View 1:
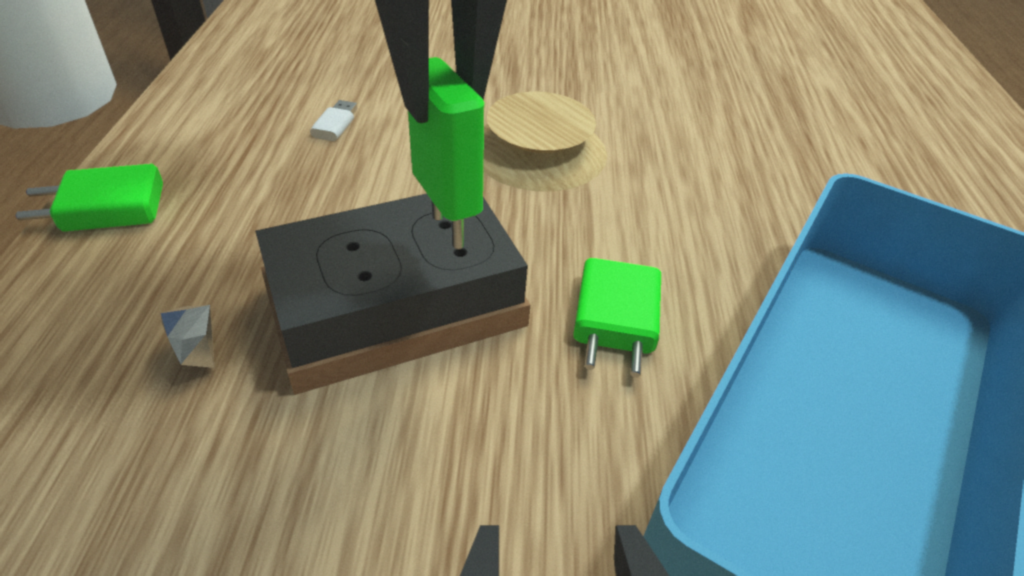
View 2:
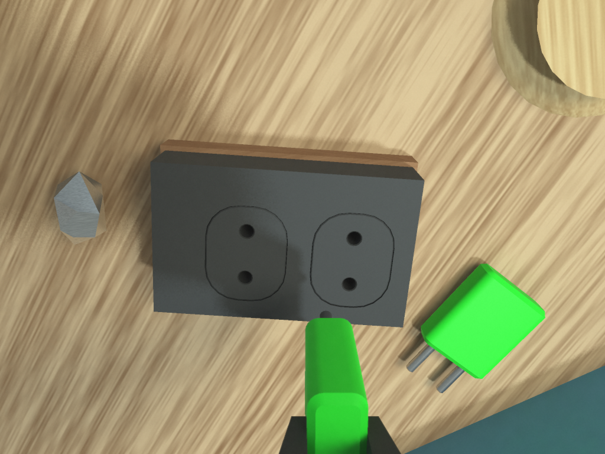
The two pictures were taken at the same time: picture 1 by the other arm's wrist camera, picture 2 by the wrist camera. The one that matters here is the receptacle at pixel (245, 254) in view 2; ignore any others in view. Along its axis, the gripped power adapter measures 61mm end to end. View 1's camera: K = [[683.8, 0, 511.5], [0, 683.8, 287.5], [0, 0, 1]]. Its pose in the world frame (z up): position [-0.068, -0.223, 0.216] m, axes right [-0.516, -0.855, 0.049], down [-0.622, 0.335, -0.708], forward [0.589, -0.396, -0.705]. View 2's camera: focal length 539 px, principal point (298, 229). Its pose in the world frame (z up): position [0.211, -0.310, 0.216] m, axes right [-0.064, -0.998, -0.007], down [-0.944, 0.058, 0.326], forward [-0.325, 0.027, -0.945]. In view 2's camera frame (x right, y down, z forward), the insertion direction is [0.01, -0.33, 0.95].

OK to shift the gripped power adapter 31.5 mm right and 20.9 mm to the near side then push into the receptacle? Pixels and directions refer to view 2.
Not yet. That move goes the wrong way. Swing the gripped power adapter's tail end 2 degrees to the far side, pivoting on its tip. Turn it 4 degrees clockwise, as seen from its tail end. Move the gripped power adapter 31.5 mm left and 20.9 mm to the near side. Then push it straight in.
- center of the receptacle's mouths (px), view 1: (358, 260)
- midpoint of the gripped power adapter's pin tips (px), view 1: (447, 231)
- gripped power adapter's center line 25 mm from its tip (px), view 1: (446, 175)
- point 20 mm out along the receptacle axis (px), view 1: (353, 222)
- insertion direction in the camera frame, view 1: [-0.05, 0.71, 0.70]
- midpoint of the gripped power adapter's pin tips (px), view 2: (325, 340)
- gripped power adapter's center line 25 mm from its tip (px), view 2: (329, 379)
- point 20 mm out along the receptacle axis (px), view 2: (240, 276)
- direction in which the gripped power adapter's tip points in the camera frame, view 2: [0.00, -0.29, 0.96]
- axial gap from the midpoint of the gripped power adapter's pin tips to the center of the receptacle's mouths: 23.2 mm
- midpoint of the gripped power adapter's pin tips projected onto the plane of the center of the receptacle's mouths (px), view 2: (323, 309)
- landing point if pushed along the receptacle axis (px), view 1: (448, 275)

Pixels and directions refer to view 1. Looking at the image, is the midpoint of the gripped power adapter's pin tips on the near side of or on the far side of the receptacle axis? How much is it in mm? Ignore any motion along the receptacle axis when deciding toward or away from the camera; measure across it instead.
13.0 mm to the near side

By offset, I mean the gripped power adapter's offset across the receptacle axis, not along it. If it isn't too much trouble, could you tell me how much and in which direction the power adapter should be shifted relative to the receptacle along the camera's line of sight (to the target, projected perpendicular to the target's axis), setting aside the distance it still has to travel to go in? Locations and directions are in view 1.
13.0 mm away from the camera
